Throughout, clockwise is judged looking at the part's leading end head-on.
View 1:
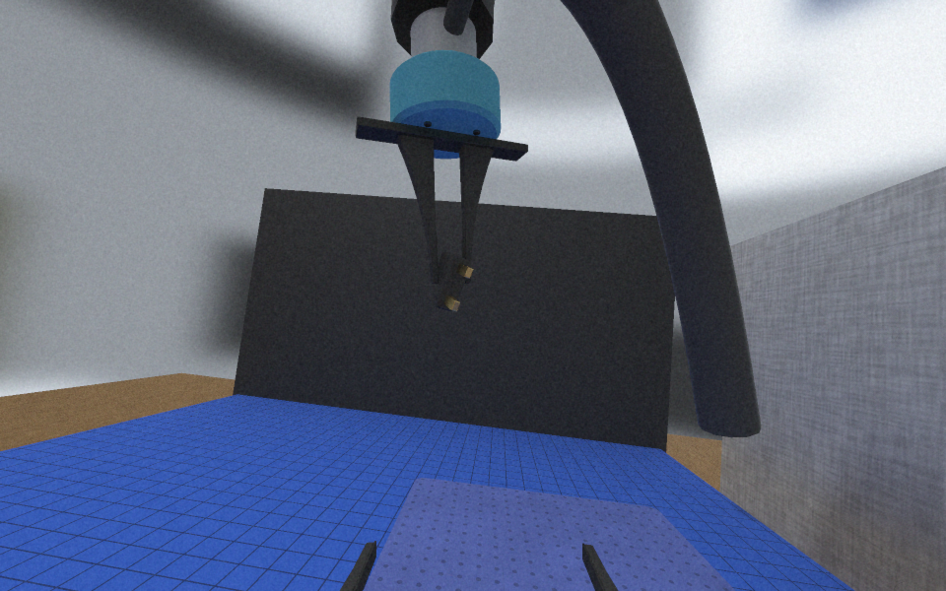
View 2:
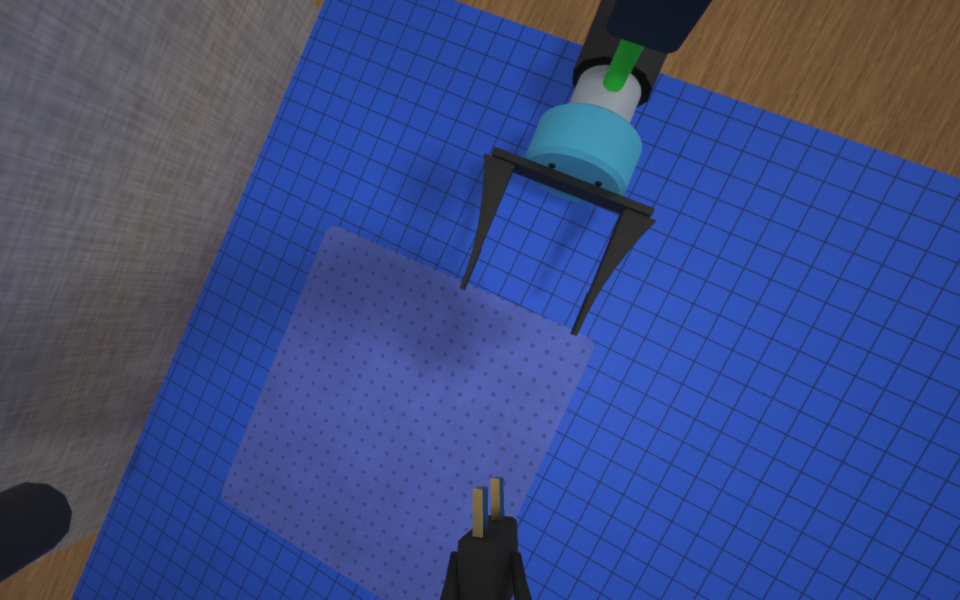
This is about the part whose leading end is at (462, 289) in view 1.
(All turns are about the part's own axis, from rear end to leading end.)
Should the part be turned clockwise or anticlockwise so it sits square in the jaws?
Anticlockwise
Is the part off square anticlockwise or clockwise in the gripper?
Clockwise
